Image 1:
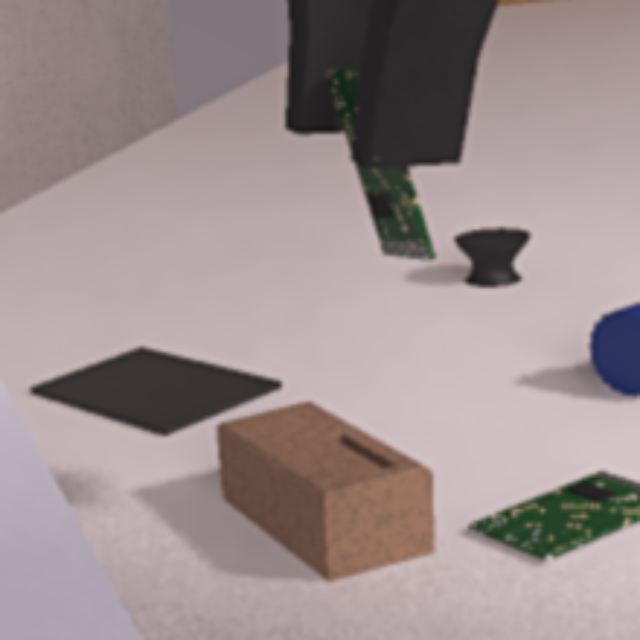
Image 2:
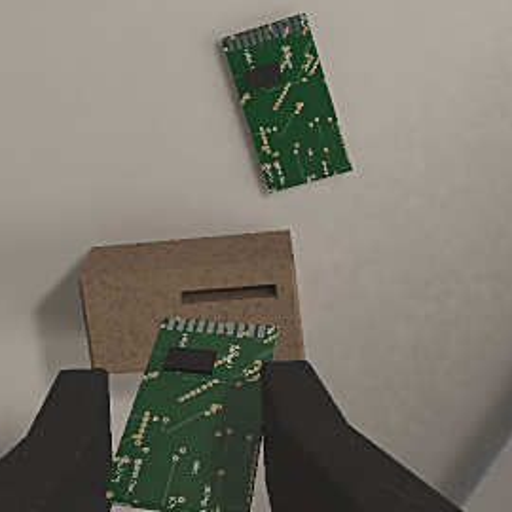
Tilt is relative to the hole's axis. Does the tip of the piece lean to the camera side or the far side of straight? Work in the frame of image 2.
It leans to the camera side, by 12°.

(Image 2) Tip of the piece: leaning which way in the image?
Right

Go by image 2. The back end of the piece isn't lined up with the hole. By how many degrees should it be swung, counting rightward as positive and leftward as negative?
+8°

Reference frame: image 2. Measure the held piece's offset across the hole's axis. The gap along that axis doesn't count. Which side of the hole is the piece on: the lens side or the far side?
the lens side

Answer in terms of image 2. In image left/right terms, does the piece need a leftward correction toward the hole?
No

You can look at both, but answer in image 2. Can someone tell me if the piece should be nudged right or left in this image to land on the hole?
It should be nudged right.

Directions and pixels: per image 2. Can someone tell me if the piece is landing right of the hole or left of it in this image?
It's landing left of it.

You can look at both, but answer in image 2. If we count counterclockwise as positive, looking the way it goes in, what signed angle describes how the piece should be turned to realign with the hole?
4°
